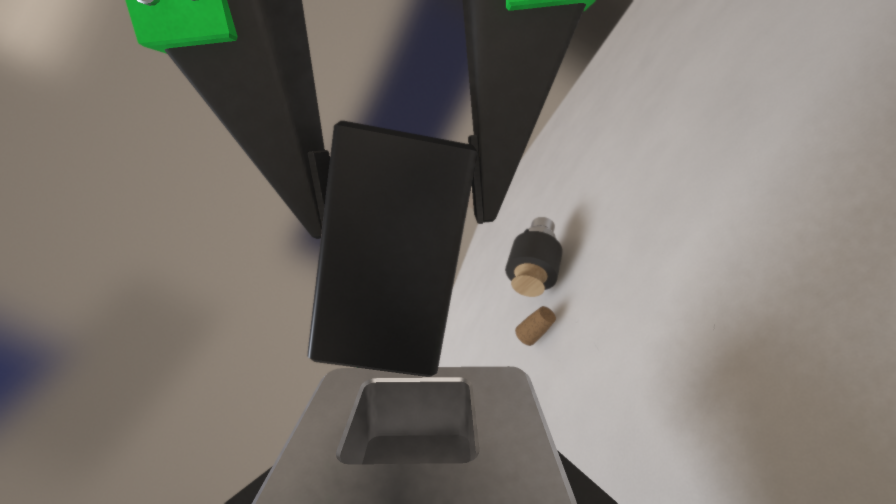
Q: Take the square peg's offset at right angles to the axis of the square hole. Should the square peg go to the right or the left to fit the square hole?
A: It should go to the right.
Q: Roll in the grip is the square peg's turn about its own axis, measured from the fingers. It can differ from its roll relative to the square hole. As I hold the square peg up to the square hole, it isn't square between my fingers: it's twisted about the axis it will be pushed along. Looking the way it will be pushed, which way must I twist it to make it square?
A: Clockwise
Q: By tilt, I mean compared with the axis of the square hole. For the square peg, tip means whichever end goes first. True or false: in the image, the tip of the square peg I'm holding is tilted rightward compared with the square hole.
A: False
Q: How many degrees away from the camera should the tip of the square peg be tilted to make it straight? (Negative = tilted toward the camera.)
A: 2.7°
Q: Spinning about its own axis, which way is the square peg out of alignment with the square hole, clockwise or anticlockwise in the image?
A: It's out anticlockwise.
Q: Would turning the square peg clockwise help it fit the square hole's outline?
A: Yes.
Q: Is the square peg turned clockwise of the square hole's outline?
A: No.
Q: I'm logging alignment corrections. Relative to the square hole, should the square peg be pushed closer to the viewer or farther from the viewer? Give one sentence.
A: It should be pushed closer to the viewer.
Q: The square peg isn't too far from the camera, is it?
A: Yes, it is.
